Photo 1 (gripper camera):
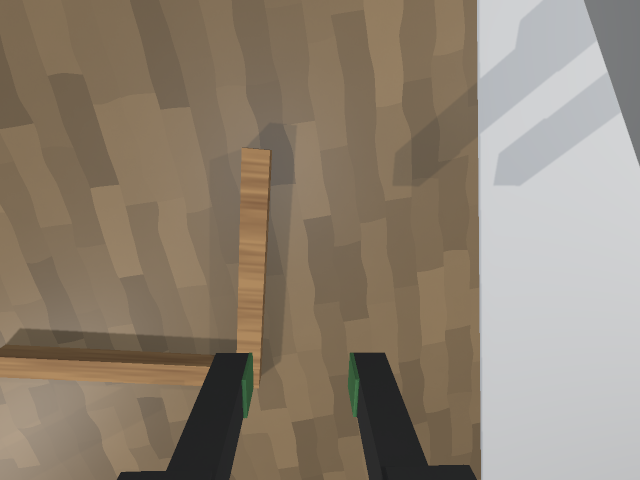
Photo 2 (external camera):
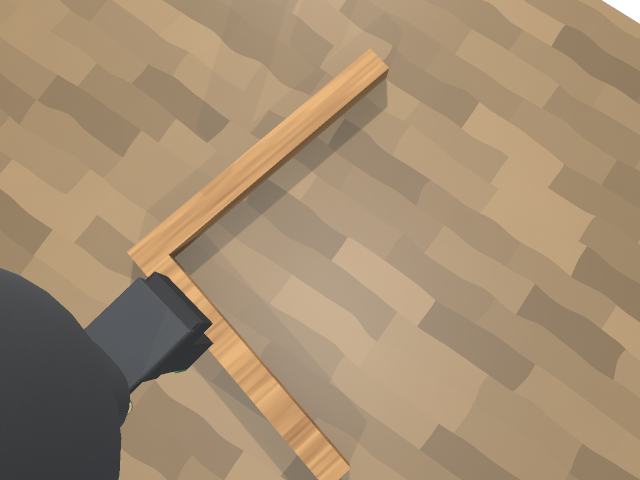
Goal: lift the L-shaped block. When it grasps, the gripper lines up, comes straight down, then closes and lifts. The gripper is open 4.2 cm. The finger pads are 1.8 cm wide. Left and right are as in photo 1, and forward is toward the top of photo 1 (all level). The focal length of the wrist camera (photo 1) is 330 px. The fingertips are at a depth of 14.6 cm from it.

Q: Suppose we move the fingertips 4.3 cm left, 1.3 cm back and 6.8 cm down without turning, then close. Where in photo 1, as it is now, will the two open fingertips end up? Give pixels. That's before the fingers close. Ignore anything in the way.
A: (202, 319) and (268, 319)

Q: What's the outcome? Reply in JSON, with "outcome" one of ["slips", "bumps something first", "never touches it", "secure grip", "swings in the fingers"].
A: {"outcome": "secure grip"}
